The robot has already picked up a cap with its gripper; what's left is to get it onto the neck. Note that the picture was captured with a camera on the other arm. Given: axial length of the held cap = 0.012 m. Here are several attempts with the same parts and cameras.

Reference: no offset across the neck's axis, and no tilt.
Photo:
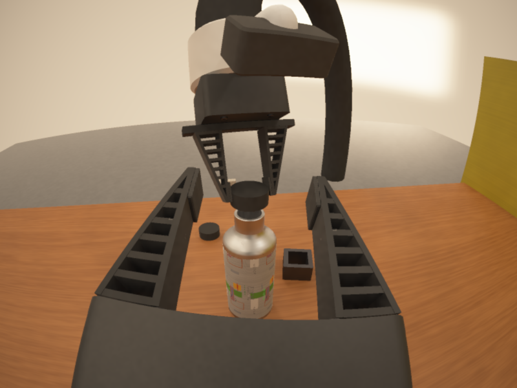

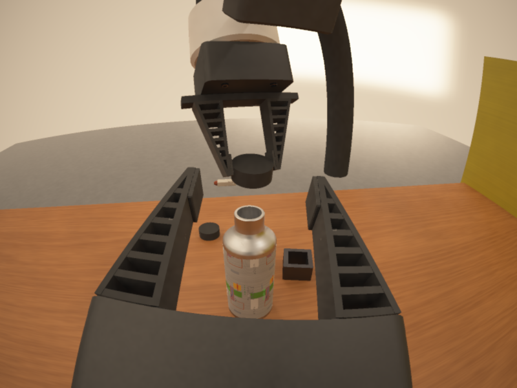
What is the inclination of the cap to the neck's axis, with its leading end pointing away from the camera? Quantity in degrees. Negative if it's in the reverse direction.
8.9
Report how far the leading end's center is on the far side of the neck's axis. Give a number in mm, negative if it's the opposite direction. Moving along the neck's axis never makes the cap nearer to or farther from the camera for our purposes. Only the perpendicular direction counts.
-4.1
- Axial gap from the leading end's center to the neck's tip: 31.9 mm

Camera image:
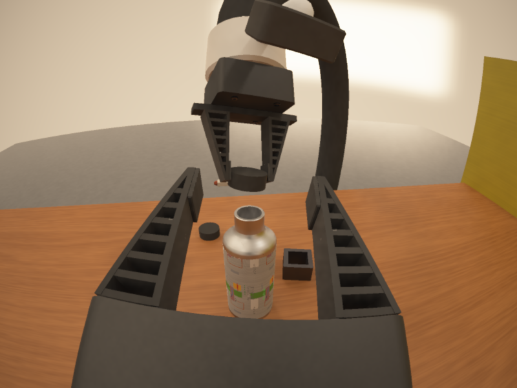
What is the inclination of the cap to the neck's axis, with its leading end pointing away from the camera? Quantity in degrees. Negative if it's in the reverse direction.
-8.4
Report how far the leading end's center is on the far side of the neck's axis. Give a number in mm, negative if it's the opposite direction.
7.4
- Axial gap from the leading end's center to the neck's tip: 19.7 mm

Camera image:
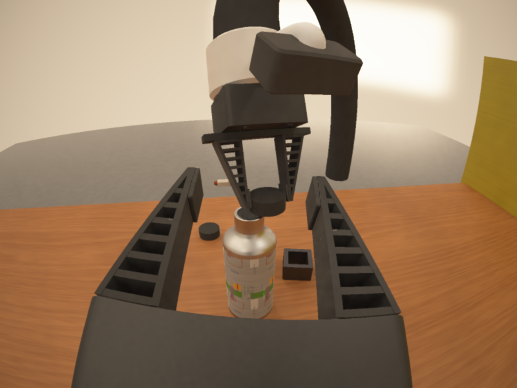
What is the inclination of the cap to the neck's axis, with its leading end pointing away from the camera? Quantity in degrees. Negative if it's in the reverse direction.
-1.0
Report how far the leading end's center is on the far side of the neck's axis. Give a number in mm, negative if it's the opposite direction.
5.0
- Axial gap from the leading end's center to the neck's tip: 1.7 mm

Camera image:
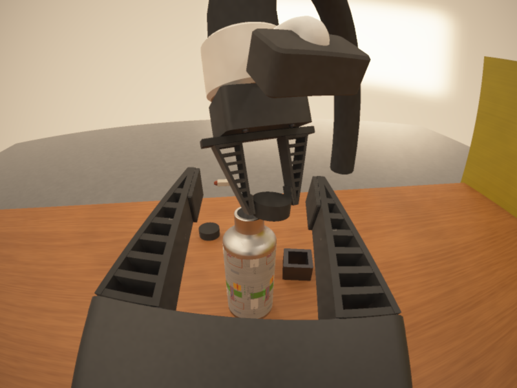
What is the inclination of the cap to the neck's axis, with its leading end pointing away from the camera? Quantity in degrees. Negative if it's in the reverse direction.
-5.3
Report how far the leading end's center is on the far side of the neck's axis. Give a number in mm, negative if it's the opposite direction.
-5.0
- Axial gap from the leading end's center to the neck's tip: 3.0 mm

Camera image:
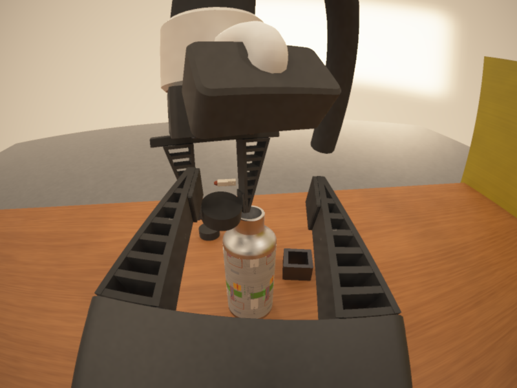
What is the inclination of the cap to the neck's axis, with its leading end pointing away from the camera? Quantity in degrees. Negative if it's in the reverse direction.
13.8
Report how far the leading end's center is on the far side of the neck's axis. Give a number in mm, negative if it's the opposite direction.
-12.0
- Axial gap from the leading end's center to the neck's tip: 4.5 mm

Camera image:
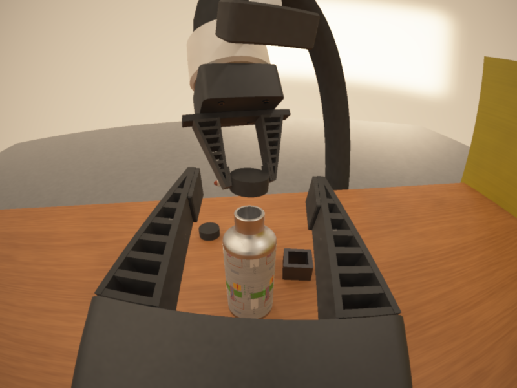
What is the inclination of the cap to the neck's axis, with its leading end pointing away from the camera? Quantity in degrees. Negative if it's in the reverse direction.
-0.9
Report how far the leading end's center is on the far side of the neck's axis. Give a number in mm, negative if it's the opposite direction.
3.1
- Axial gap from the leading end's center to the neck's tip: 19.1 mm

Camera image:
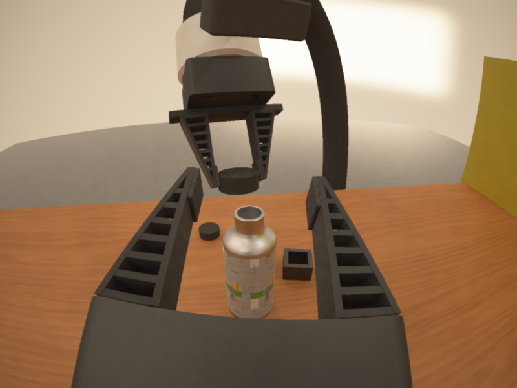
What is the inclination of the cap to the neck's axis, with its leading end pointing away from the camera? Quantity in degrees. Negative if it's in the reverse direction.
-6.4
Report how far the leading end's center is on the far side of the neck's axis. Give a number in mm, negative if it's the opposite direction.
-4.1
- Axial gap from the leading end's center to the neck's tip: 23.5 mm
